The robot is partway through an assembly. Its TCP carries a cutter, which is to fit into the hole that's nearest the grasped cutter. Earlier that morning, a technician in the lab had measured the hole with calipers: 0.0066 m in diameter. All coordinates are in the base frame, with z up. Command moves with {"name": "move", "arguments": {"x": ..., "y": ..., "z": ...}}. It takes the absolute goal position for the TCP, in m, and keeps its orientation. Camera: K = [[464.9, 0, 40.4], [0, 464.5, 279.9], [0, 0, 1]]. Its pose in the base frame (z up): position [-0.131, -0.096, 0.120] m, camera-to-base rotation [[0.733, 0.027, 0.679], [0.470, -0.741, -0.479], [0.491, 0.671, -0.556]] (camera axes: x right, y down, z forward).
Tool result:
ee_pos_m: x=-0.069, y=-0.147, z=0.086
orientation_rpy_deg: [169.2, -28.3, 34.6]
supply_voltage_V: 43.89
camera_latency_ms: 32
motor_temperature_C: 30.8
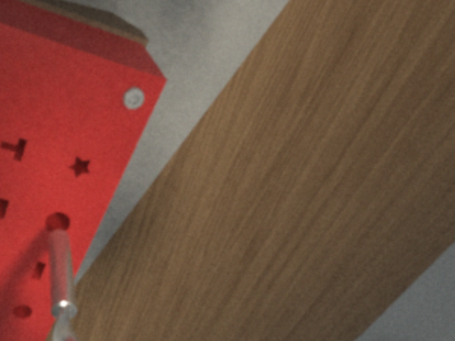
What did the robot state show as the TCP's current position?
x=-0.069, y=-0.147, z=0.086
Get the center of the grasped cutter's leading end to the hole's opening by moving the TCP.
{"name": "move", "arguments": {"x": -0.066, "y": -0.146, "z": 0.081}}
